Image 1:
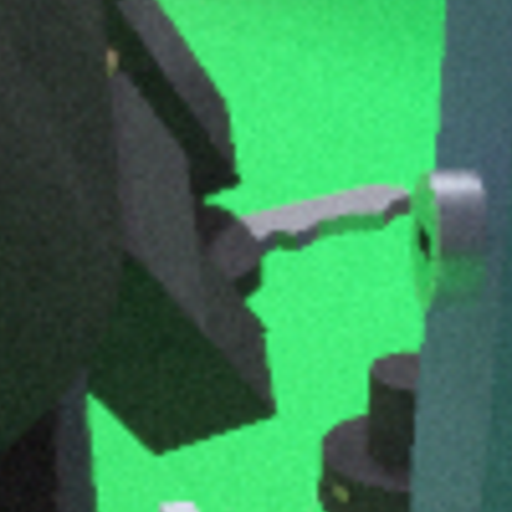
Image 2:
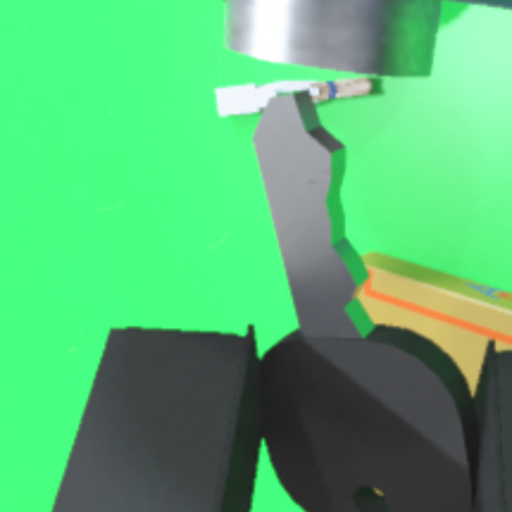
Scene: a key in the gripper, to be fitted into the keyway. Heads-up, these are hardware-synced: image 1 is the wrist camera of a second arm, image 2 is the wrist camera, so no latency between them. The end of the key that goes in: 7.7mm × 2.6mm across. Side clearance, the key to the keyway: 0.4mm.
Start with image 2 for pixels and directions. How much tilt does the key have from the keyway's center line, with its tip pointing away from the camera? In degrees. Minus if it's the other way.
2
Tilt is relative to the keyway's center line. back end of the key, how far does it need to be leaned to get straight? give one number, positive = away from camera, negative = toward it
+2°
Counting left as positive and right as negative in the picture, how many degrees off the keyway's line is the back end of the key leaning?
-18°
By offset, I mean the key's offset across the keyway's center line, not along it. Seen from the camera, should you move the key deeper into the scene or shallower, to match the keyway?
Deeper
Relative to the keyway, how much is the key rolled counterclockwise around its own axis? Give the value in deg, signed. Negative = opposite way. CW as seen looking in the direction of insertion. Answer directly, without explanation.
-8
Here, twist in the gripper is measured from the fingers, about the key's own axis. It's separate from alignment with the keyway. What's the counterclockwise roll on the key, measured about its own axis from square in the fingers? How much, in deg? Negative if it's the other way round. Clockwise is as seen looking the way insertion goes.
25
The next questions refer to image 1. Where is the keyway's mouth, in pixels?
[423, 240]
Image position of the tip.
[407, 199]
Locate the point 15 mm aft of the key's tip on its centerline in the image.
[297, 227]
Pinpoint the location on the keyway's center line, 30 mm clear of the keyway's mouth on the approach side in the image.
[188, 239]
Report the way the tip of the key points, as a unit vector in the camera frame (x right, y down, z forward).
[0.91, -0.21, 0.36]
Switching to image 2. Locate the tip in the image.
[289, 93]
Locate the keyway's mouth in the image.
[329, 59]
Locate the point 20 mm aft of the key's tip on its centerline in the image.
[338, 316]
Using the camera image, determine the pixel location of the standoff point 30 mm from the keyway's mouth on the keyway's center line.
[299, 367]
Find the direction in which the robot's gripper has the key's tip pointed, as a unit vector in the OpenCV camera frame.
[-0.18, -0.89, -0.42]
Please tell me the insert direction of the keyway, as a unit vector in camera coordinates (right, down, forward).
[0.14, -0.89, -0.43]
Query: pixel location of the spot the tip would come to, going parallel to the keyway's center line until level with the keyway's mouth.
[291, 59]
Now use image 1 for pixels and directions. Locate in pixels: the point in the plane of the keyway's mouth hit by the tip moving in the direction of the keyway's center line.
[427, 200]
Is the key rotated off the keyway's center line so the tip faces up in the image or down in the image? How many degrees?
14° up
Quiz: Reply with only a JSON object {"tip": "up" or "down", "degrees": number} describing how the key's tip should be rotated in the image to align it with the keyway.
{"tip": "down", "degrees": 14}
